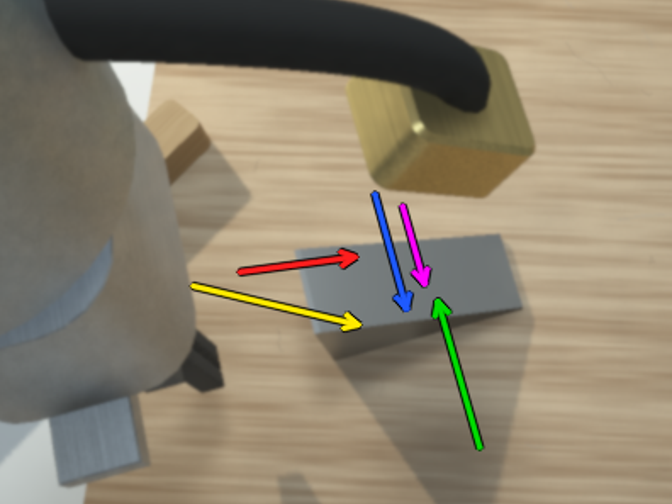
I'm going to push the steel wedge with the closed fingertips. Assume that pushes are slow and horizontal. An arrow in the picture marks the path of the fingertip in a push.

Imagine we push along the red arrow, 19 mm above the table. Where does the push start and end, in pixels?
From (240, 272) to (355, 257)

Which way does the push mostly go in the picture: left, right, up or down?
right

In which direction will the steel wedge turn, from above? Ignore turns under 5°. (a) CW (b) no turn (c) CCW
a
